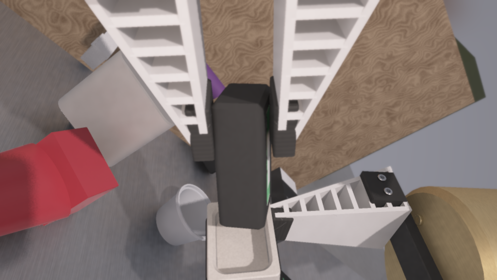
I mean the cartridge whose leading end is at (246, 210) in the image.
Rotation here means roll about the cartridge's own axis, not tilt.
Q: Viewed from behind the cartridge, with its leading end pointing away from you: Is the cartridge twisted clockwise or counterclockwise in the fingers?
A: clockwise
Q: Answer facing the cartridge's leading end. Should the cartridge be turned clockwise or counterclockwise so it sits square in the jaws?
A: clockwise
